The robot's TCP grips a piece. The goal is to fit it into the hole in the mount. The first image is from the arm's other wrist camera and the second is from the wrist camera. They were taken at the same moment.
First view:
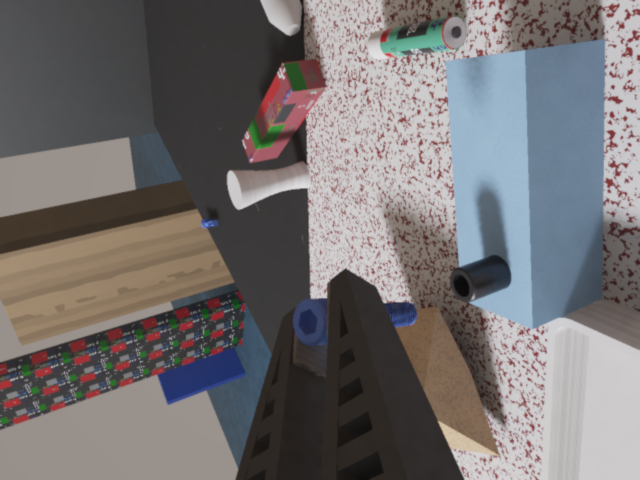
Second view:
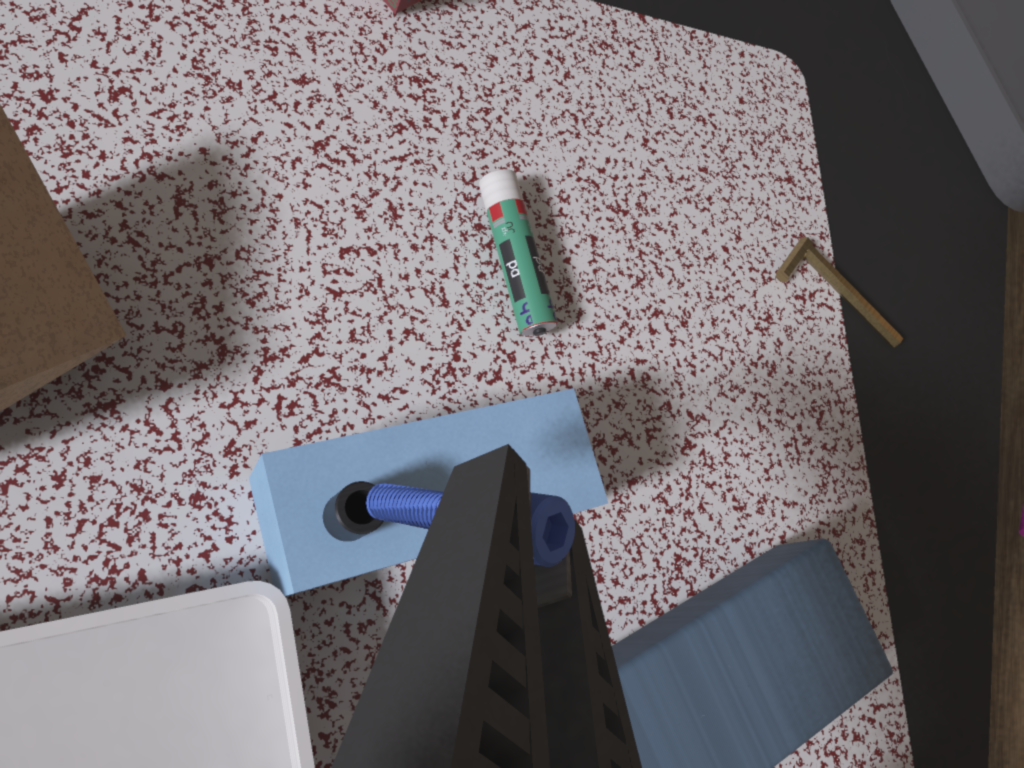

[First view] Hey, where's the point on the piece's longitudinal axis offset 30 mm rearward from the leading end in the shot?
x=329, y=320
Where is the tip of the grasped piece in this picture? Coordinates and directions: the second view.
x=380, y=500
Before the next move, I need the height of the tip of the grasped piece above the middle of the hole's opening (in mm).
18.7 mm
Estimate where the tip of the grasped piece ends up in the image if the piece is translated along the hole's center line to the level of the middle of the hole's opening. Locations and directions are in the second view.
x=356, y=515
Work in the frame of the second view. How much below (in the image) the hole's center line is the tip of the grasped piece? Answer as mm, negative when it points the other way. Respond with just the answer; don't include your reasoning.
1.6
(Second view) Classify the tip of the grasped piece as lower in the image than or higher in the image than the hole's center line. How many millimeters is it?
Lower, 1.6 mm
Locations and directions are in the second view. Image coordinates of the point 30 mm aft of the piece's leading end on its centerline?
x=517, y=525
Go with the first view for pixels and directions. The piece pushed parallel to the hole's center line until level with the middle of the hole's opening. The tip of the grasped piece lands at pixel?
x=465, y=291
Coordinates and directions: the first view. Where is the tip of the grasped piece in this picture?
x=407, y=313
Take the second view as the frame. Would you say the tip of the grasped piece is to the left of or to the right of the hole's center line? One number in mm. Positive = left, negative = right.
0.9
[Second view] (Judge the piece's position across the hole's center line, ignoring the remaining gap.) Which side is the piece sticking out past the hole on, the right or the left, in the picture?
left
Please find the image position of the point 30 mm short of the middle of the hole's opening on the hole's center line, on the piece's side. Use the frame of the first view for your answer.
x=366, y=321
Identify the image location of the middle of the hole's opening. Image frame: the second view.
x=362, y=507
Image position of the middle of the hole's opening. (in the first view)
x=461, y=285
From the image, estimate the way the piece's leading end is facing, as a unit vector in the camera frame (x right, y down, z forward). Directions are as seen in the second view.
[-0.73, -0.02, 0.68]
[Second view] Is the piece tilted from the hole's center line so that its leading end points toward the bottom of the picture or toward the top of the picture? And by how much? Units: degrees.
Up, 12°
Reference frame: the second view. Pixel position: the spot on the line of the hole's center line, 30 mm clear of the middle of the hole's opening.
x=404, y=479
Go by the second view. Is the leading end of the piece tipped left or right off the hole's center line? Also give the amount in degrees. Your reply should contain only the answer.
Left, 26°
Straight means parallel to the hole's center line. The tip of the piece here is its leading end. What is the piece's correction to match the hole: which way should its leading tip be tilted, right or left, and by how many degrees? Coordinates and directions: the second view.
Right, 26 degrees
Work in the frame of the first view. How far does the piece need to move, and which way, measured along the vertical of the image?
1.8 mm toward the top
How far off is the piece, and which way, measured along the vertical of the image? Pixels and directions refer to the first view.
1.8 mm toward the bottom
